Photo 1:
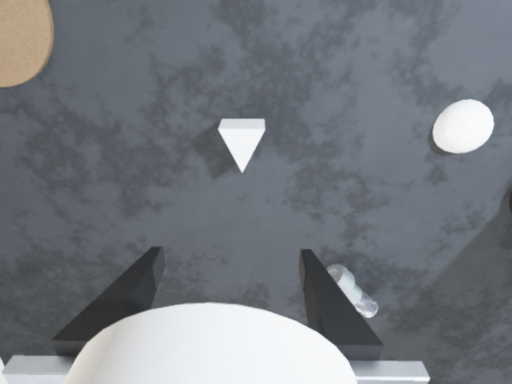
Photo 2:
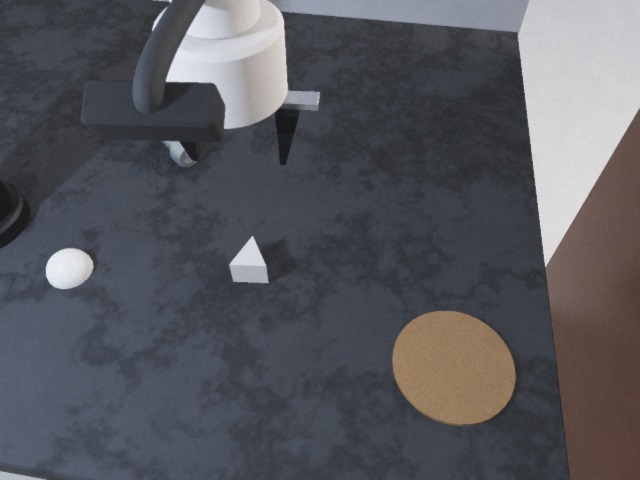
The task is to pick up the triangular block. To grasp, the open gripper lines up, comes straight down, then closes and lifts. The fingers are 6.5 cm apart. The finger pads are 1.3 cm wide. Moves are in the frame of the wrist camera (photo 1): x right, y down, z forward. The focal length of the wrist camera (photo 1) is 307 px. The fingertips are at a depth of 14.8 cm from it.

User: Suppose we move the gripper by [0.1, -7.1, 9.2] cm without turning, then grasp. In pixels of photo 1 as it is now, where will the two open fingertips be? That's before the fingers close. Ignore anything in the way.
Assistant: [200, 140] and [283, 141]

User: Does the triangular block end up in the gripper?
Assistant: Yes

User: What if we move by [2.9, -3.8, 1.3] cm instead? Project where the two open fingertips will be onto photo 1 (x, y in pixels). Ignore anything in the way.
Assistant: [226, 179] and [350, 181]

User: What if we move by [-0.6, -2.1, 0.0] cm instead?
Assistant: [152, 213] and [287, 215]

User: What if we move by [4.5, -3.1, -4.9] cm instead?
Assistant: [258, 190] and [459, 193]

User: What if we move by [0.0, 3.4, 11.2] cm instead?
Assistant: [204, 268] and [280, 269]
